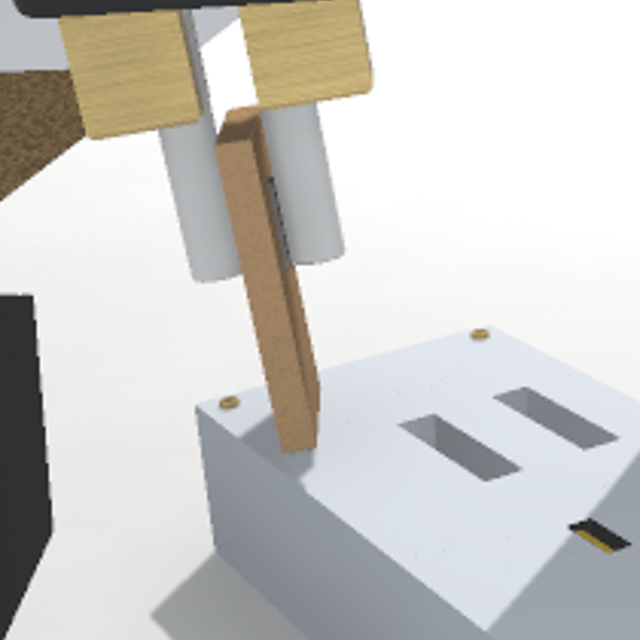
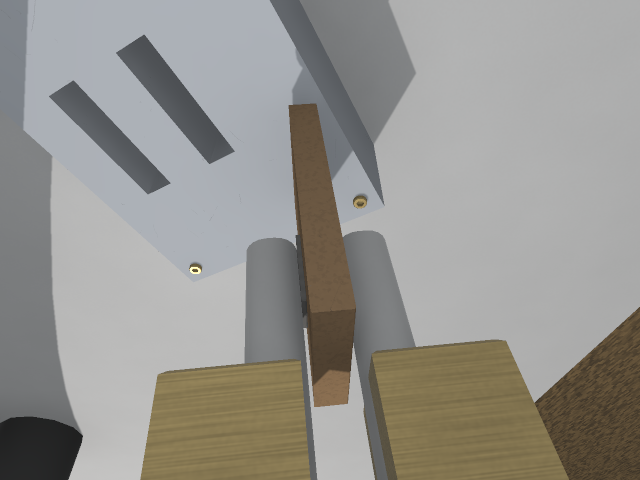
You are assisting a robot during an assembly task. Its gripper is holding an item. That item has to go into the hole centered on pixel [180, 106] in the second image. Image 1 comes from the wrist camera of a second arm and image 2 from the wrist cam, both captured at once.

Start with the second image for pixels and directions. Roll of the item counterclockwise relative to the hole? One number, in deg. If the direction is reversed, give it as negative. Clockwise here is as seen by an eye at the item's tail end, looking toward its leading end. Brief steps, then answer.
Across its leading end, its midline runs from (292, 160) to (317, 158)
Matched to the hole, that would run from (293, 164) to (315, 153)
So it's rolled about 27° clockwise
So: -27

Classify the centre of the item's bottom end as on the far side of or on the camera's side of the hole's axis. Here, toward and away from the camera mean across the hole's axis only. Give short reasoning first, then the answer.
The second image: leading end at (304, 159), hole at (180, 106)
The first image: leading end at (302, 420), hole at (458, 446)
Let g be the gap along the axis, d the offset away from the second image's camera, and s the offset to the right in the second image
s ≈ 32.8 mm
In the second image it looks -2.8 mm out along the axis: 0.52 g + 0.82 d - 0.23 s = -2.8
In the first image it looks 7.4 mm out along the axis: 0.91 g + 0.39 d + 0.12 s = 7.4
Solving: g = 1.8 mm, d = 4.6 mm
So: Far side

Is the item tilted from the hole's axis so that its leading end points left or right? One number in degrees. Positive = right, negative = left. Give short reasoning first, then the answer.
Leading end at (304, 159)
50 mm back along its center line: (325, 317)
If it were straight, that would be at (299, 314)
The difference has a component of 26.5 px right
At about 5.33 px/mm, that's 26.5 / 5.33 = 5.0 mm
Its tail end leans asin(5.0 / 50) = 6° that way, so its leading end points left
So: -6
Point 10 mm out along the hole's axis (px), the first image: (454, 397)
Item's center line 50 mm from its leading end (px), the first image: (249, 174)
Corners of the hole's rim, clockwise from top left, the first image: (396, 424), (433, 413), (524, 469), (485, 482)
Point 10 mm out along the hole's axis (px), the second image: (170, 127)
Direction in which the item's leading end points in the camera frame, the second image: [-0.10, -0.71, 0.70]
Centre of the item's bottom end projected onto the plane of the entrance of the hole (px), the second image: (304, 155)
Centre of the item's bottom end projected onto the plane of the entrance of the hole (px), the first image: (303, 429)
